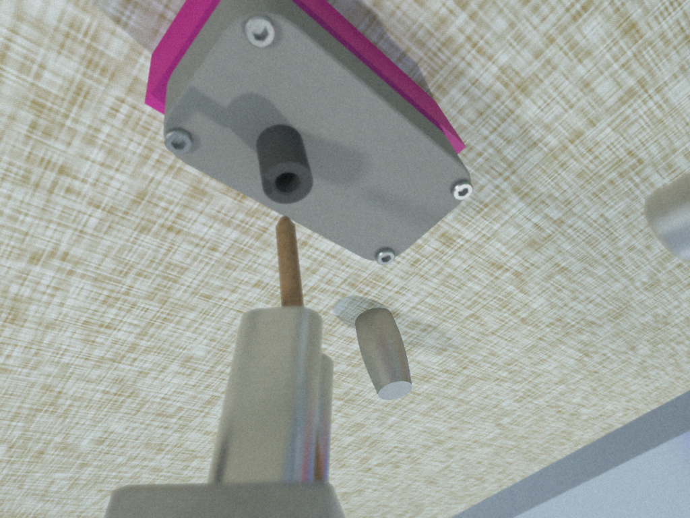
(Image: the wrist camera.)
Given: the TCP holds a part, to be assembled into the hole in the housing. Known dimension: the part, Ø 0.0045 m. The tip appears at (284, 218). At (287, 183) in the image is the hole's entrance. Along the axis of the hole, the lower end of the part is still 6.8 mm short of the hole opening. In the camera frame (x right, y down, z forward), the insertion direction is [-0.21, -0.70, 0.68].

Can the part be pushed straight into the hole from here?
Not yet. Tilt the part's tail end 4° right and 7° towards the camera, pivoting on its tip. Move the part 2 mm right and 5 mm towards the camera. Then slide it straight in.

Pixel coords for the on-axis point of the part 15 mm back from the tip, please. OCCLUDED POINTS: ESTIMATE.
(289, 270)

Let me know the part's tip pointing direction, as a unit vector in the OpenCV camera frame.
[-0.14, -0.79, 0.60]

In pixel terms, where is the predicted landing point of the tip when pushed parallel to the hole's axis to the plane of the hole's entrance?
(281, 200)

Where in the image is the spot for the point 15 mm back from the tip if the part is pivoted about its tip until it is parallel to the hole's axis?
(293, 264)
